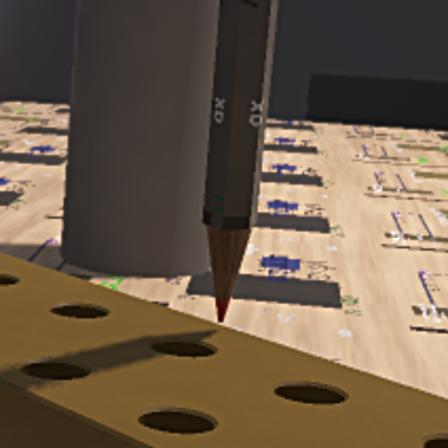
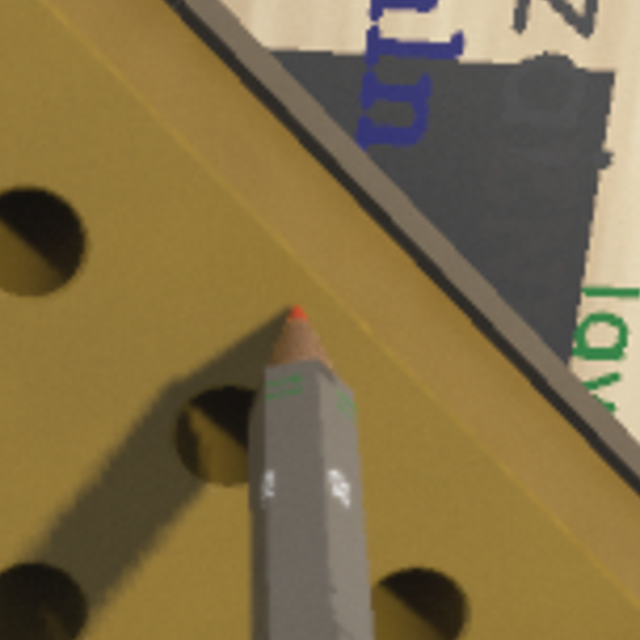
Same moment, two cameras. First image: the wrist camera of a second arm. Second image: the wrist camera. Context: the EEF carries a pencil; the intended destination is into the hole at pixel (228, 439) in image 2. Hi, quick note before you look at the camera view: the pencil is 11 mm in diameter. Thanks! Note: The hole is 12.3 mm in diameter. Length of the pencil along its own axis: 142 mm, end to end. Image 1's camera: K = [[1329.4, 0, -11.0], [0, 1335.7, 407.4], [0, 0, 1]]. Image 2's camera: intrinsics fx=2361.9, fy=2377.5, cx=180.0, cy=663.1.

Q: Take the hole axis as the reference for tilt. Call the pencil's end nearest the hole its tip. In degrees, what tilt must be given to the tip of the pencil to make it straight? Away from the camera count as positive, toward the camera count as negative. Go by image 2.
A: +6°

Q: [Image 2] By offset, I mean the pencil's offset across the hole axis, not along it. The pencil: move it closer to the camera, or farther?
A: Farther

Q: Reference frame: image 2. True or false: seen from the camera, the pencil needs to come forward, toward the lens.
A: False

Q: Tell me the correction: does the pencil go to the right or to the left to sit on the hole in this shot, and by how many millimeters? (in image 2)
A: To the left, 9 millimeters

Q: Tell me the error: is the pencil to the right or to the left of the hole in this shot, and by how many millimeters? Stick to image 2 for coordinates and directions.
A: To the right, 9 millimeters
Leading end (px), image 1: [220, 321]
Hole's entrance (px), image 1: [183, 347]
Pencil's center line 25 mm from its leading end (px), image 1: [231, 200]
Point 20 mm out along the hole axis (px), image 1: [193, 244]
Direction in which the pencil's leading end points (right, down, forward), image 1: [-0.01, 0.91, 0.41]
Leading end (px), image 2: [296, 310]
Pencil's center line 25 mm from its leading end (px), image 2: [302, 425]
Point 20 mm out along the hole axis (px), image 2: [232, 516]
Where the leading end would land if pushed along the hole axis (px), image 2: [296, 304]
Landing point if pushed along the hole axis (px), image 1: [219, 329]

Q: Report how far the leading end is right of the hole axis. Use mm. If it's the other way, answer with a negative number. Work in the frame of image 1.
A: 7

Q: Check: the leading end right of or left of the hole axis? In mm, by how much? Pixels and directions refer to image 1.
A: 7 mm right

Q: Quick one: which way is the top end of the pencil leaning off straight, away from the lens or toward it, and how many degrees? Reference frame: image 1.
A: Toward the lens, 6°

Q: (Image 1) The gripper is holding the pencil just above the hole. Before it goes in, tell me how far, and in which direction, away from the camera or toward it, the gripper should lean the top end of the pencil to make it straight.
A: 6 degrees, away from the camera
